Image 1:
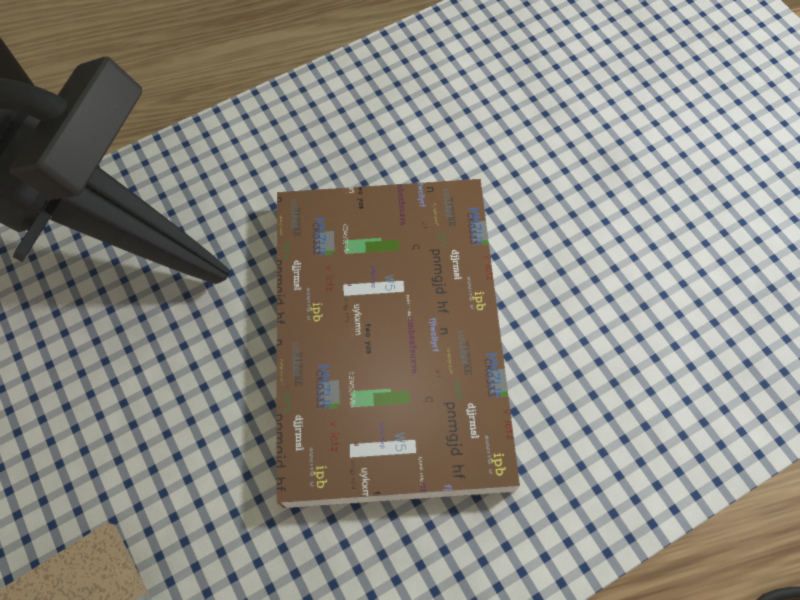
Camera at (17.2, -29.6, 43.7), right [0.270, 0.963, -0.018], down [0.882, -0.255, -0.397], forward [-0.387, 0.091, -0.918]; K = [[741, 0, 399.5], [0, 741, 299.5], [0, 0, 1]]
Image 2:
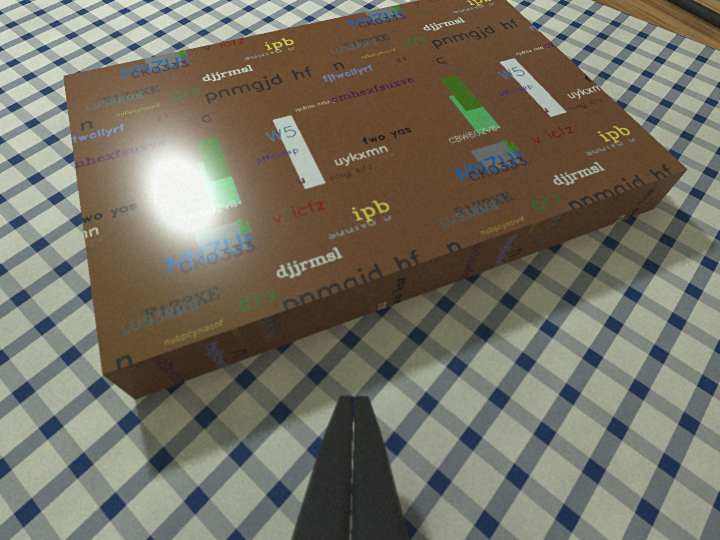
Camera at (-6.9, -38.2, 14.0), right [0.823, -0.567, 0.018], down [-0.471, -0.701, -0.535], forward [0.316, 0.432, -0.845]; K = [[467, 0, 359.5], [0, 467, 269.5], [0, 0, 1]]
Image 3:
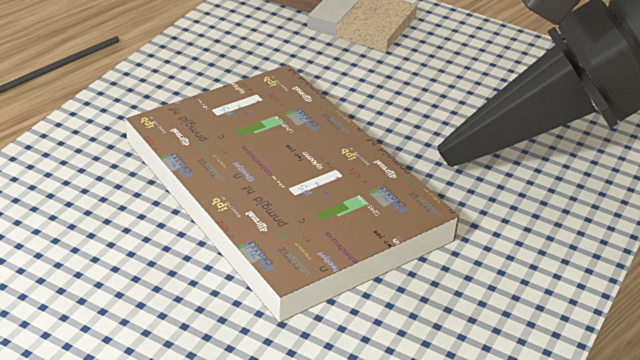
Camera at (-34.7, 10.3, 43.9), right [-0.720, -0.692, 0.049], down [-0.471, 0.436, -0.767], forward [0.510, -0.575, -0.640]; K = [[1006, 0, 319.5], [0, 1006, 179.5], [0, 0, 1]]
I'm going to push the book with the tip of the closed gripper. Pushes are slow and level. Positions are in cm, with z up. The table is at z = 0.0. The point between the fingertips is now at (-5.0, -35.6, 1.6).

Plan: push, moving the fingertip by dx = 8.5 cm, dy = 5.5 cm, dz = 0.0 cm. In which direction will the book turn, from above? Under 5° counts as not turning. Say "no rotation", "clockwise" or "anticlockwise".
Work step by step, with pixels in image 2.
The push goes from (353, 419) to (459, 164).
In image 2, it goes mostly up.
The center of mass is at (356, 141). Projected to the push's height, it's at (356, 132).
The push's line passes right of the center of mass.
Pushing up, right of the center of mass, turns it counterclockwise.
Answer: anticlockwise
